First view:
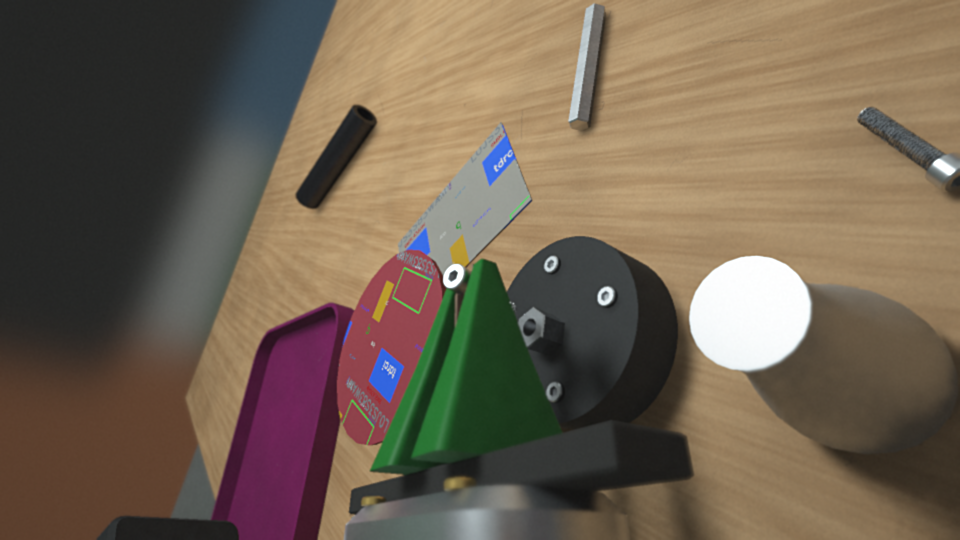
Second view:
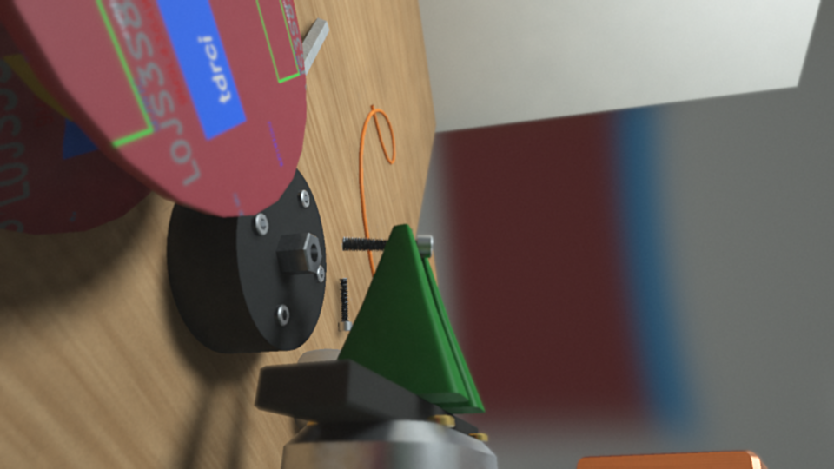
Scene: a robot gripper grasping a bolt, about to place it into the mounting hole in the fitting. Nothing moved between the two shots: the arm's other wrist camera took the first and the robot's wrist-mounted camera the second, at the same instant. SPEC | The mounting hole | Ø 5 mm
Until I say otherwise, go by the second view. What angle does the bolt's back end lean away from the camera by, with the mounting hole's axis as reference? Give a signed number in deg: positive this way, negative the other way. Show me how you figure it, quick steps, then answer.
If it were straight, the bolt would be seen about 71° from end-on
It's seen about 83° from end-on
Its back end leans 83 - 71 = 12° further from the camera, so its leading end points nearer to the camera
=> 12

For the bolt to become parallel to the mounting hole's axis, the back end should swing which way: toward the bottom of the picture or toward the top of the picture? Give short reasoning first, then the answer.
Leading end at (342, 243)
20 mm back along its center line: (418, 246)
If it were straight, that would be at (417, 237)
The difference has a component of 9.0 px toward the bottom of the picture
At about 3.81 px/mm, that's 9.0 / 3.81 = 2.4 mm
Its back end leans asin(2.4 / 20) = 7° that way, so its leading end points toward the top of the picture
=> Up

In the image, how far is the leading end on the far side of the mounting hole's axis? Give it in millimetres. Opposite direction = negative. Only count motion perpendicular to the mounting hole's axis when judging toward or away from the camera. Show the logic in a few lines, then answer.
The second view: leading end at (342, 243), mounting hole at (314, 253)
The first view: leading end at (510, 310), mounting hole at (529, 327)
Let g be the gap along the axis, d the offset away from the second view's camera, and s the offset downward in the second view
s ≈ -1.7 mm
In the second view it looks 7.6 mm out along the axis: 0.92 g + 0.38 d = 7.6
In the first view it looks -2.4 mm across the axis (down is positive): -0.86 d + 0.51 s = -2.4
Solving: g = 7.5 mm, d = 1.8 mm
=> 1.8

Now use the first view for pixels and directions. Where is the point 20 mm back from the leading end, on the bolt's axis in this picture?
(462, 281)

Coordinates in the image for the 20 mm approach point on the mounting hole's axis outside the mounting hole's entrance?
(470, 306)

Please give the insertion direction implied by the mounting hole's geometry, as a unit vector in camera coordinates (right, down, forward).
[0.77, 0.31, 0.56]

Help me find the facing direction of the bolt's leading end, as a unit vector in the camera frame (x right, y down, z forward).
[0.59, 0.39, 0.71]

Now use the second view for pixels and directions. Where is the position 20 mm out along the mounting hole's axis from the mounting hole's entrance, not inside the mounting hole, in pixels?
(387, 246)

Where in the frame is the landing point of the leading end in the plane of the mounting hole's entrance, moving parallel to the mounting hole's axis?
(316, 246)

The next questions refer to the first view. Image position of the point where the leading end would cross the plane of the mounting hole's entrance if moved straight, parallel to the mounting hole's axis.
(530, 318)

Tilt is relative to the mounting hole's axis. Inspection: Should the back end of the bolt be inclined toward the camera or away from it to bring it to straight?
The back end should be inclined 12° away from the camera.

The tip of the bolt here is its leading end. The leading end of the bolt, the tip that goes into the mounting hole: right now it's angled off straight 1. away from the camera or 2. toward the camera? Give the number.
1

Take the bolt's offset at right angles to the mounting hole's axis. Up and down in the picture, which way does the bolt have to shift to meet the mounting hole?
Down

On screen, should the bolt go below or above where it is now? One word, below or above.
below
